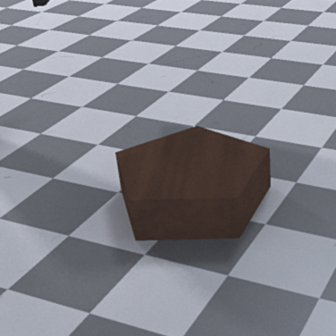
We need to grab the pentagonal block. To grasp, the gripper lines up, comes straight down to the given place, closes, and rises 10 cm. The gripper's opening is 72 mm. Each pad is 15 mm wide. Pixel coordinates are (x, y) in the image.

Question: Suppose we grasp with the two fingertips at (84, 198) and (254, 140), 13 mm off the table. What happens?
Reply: It's held firmly, and lifts cleanly.
